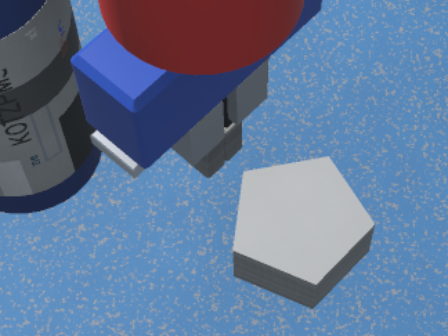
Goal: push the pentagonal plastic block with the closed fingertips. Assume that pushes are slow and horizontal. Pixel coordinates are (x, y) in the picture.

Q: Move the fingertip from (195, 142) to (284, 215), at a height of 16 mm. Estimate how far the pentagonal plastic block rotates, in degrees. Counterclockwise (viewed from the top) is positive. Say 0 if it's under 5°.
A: 0
